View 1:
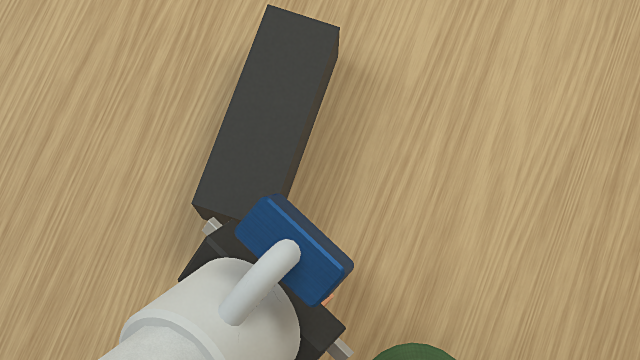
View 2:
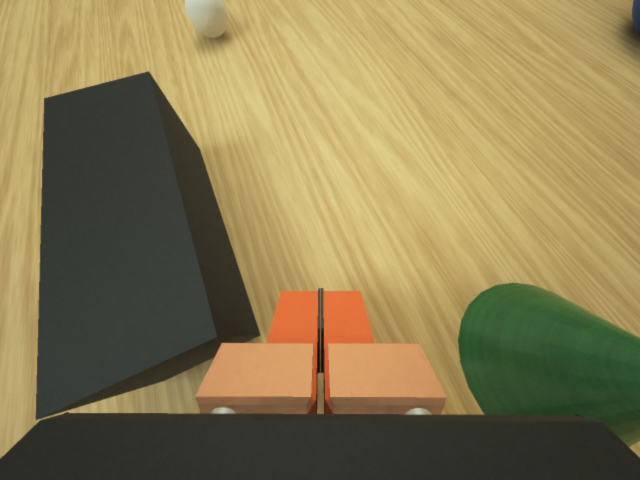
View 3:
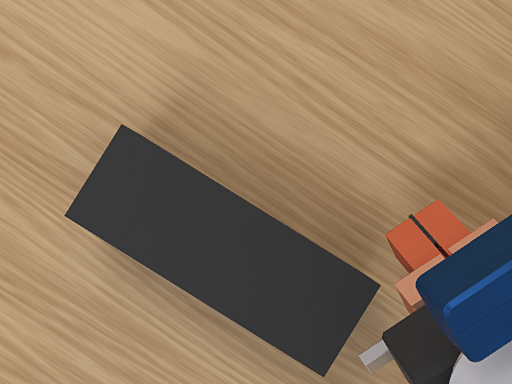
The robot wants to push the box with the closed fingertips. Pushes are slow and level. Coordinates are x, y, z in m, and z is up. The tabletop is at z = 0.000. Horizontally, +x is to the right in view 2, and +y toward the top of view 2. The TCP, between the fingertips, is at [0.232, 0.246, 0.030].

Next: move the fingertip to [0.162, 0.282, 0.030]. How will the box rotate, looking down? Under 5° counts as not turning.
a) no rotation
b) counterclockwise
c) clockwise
c
